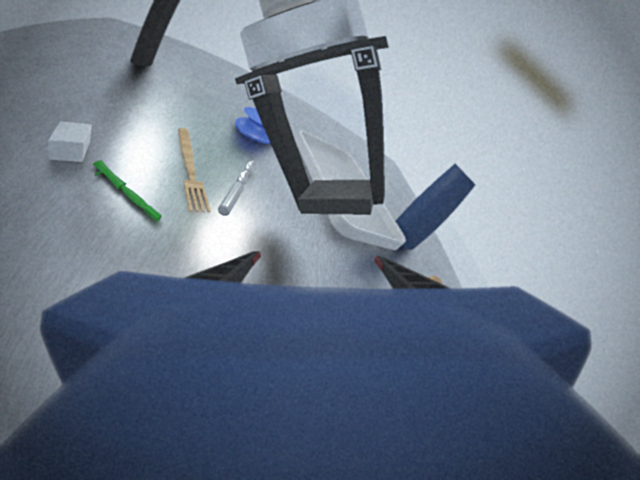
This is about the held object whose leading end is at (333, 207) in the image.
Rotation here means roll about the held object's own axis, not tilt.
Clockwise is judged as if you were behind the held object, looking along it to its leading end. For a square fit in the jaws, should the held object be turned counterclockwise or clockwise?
Clockwise
